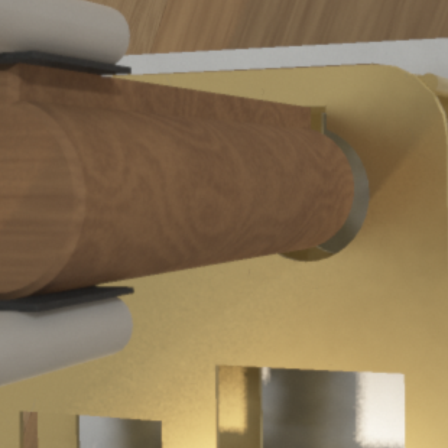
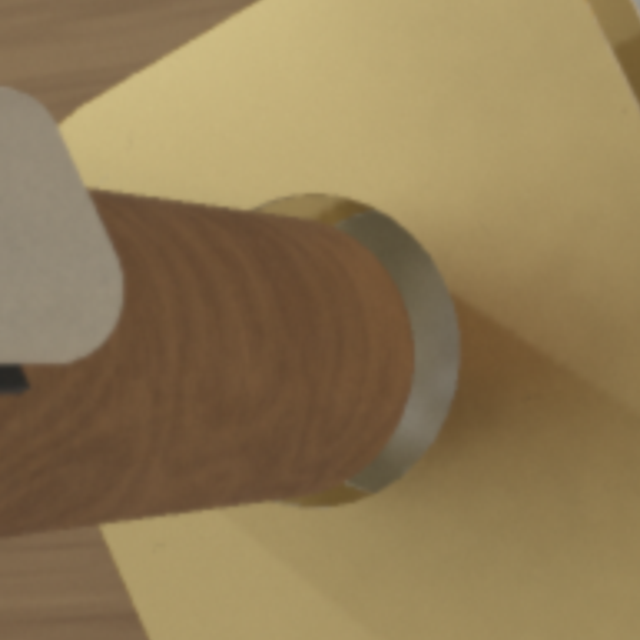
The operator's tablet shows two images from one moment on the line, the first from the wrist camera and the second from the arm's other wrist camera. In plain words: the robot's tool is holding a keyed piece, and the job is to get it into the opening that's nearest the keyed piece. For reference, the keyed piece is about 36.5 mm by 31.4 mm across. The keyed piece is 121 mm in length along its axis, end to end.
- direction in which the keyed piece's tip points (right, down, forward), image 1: [0.32, 0.00, 0.95]
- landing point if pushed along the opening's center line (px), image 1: x=304, y=188
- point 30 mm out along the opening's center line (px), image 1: x=256, y=196
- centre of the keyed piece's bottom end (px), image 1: x=298, y=188
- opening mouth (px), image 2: x=311, y=350
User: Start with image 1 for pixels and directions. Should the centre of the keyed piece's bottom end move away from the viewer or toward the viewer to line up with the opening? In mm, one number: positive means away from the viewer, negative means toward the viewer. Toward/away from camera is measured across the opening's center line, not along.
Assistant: 0.0
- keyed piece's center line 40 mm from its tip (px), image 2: x=129, y=356
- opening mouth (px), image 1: x=304, y=193
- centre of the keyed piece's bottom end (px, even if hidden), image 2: x=286, y=357
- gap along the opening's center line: 4.0 mm
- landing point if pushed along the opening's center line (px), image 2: x=300, y=357
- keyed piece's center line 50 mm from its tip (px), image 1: x=208, y=191
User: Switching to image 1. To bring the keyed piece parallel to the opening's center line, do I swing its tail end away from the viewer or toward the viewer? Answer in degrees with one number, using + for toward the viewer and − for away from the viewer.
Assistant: 0
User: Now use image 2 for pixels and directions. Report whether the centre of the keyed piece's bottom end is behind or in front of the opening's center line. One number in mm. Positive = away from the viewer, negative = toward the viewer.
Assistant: 1.3
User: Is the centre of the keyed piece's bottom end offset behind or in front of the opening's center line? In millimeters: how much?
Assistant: behind, 1.3 mm
